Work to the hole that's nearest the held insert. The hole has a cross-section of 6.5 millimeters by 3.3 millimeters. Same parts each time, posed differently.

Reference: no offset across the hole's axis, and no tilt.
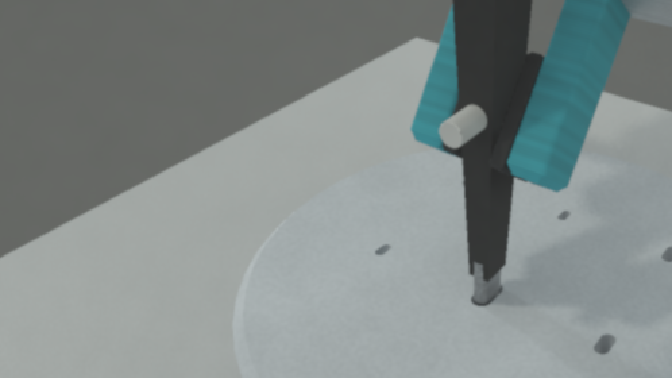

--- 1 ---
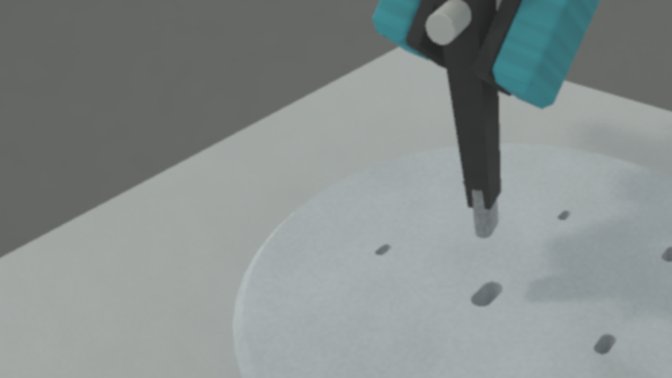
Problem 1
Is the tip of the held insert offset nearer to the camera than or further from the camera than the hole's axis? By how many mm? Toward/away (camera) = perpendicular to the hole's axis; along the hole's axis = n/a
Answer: Further, 0.1 mm
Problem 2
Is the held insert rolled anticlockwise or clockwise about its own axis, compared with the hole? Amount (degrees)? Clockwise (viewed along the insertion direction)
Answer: Anticlockwise, 14°
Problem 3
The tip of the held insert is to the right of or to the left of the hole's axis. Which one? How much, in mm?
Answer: Left, 0.2 mm

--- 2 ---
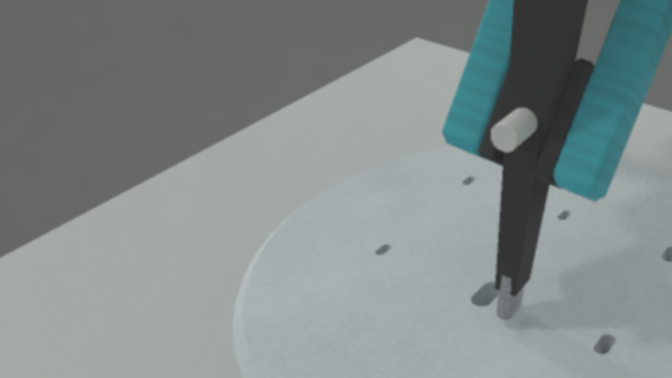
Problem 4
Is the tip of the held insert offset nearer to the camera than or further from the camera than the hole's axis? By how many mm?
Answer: Nearer, 5.4 mm
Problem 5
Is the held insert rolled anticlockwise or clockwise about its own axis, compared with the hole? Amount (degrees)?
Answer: Anticlockwise, 5°
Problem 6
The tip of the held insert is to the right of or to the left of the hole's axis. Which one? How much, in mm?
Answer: Right, 3.4 mm

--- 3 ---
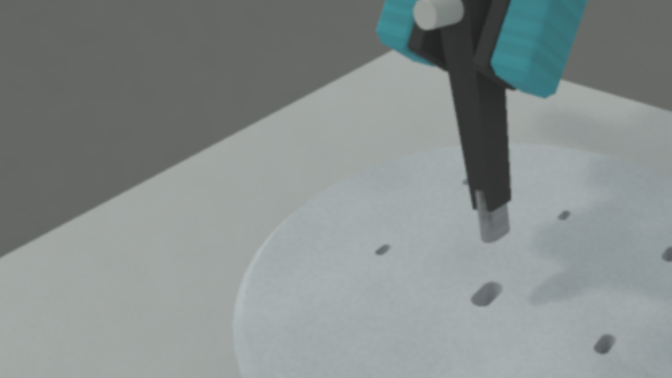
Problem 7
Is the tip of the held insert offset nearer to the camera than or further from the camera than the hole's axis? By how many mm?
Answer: Nearer, 0.7 mm
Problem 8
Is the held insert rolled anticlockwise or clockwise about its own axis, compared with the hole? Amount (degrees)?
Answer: Clockwise, 1°
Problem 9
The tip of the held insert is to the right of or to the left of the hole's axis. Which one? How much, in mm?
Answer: Right, 1.1 mm

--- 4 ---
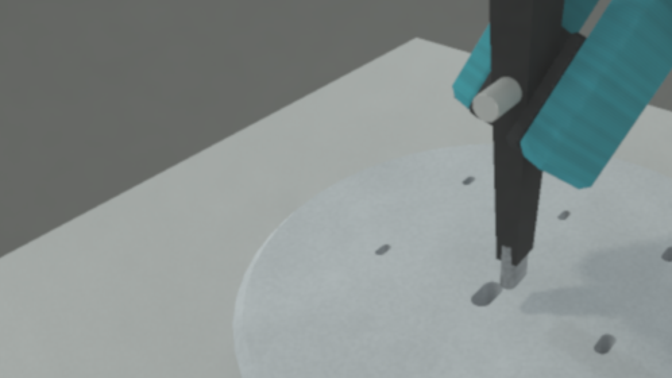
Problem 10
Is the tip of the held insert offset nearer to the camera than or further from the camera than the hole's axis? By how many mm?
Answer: Nearer, 2.1 mm
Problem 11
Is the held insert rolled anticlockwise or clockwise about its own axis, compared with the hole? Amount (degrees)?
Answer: Anticlockwise, 1°
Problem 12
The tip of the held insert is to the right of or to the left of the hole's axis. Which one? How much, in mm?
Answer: Right, 4.0 mm

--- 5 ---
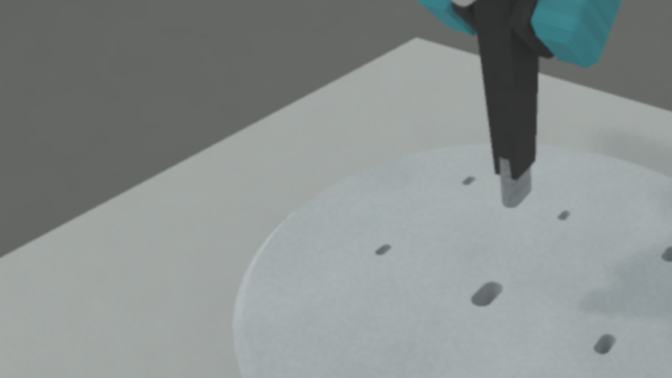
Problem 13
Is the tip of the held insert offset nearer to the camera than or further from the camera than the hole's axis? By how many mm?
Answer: Nearer, 2.3 mm
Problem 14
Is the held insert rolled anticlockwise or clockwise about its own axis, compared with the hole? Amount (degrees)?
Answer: Anticlockwise, 1°
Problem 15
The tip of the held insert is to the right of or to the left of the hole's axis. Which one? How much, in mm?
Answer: Right, 3.8 mm

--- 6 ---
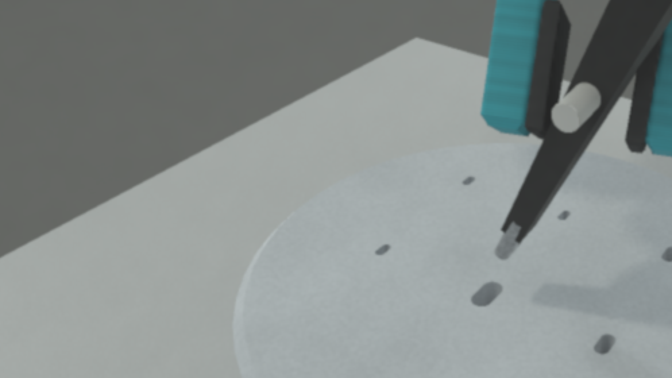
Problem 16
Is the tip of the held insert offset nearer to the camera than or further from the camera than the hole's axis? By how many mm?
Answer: Nearer, 0.1 mm
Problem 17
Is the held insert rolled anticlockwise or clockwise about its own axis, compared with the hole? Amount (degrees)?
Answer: Anticlockwise, 2°
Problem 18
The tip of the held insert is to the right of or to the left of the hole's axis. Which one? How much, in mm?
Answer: Right, 2.8 mm

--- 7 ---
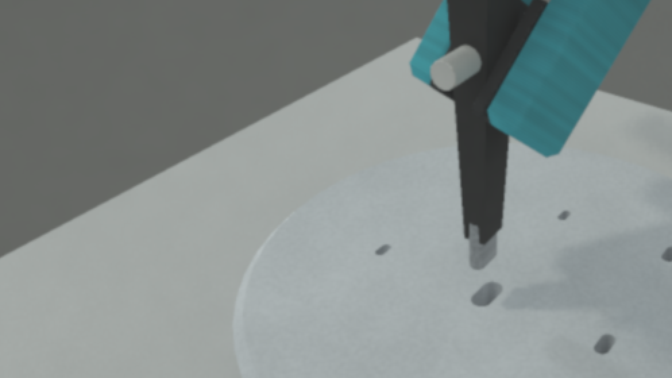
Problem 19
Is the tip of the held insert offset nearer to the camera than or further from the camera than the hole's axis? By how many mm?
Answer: Nearer, 1.4 mm
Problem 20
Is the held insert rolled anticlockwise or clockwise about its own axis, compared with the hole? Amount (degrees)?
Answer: Anticlockwise, 2°
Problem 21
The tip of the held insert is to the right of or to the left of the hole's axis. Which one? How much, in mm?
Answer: Left, 0.7 mm
